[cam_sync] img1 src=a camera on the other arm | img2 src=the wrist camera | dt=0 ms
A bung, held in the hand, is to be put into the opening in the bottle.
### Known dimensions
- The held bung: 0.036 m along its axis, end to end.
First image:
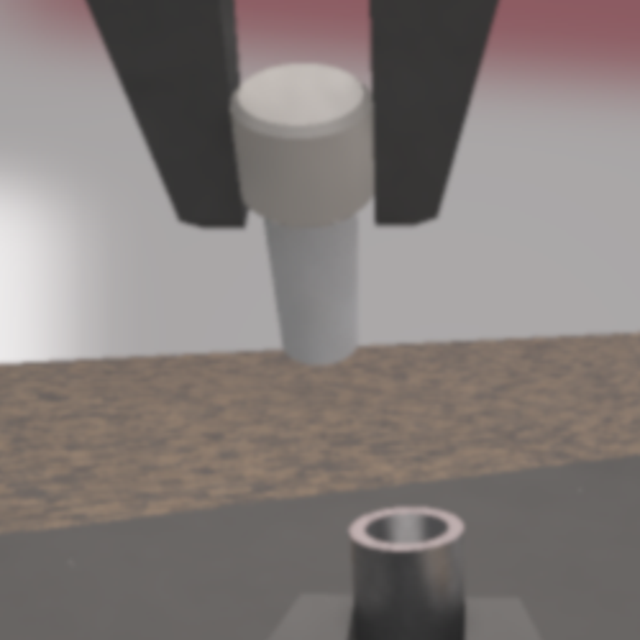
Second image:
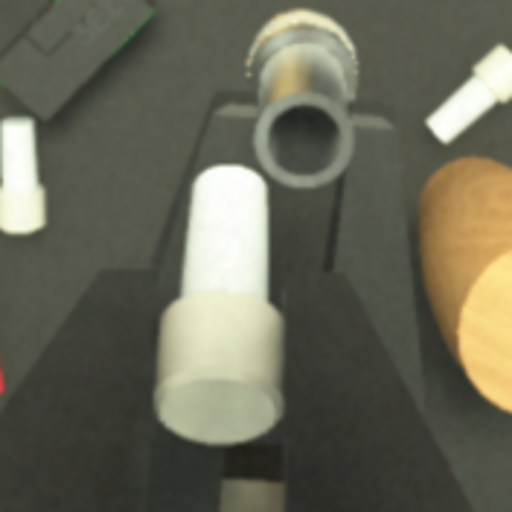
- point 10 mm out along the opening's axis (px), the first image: [404, 460]
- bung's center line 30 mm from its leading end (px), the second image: [220, 371]
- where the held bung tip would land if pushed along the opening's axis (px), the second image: [238, 136]
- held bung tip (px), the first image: [320, 339]
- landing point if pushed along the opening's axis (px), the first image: [330, 530]
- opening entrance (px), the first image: [406, 527]
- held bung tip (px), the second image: [230, 192]
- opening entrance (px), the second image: [304, 140]
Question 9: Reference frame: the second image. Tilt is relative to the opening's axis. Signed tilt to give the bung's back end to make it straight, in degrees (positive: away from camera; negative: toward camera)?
-28°
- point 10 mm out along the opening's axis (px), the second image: [304, 159]
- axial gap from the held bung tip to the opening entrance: 27.3 mm
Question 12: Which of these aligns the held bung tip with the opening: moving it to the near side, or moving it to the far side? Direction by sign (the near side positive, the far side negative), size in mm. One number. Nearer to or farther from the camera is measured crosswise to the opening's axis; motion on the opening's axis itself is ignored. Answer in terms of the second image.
0.0
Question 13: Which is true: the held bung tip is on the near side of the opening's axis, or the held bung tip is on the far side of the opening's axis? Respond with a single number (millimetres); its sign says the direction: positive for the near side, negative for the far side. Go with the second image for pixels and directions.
0.0
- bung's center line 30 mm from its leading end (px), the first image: [304, 139]
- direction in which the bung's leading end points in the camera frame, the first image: [-0.02, 0.71, 0.71]
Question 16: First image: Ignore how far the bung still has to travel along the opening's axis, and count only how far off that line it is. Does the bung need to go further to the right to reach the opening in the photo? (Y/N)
Y
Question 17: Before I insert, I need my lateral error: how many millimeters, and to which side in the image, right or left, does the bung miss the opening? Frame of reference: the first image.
10.6 mm, left
